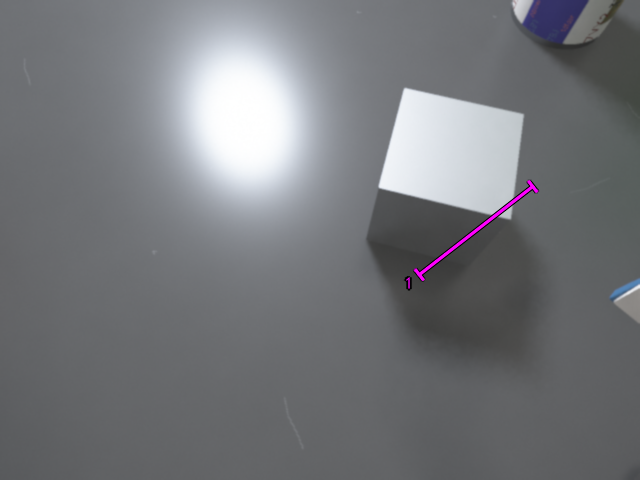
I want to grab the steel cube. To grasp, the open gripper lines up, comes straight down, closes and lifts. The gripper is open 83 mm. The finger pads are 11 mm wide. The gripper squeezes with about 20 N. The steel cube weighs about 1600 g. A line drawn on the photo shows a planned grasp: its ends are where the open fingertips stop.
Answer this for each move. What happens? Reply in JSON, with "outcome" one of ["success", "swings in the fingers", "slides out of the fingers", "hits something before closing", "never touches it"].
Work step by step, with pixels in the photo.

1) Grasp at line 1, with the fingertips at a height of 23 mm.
Open fingertips: (419, 274) and (532, 186)
Way in: clear.
The fingers overlap it by 36 mm from their tips.
They meet a corner or a slope.
That's too steep for friction to hold.
Answer: {"outcome": "slides out of the fingers"}
